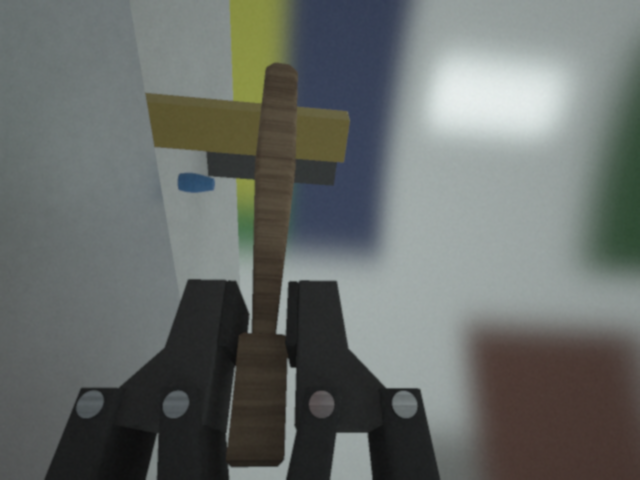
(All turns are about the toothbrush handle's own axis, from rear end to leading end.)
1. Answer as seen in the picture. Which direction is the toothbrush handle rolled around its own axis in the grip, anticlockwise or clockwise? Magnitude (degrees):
9° clockwise
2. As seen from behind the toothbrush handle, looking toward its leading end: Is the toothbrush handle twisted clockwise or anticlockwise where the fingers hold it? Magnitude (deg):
9° clockwise
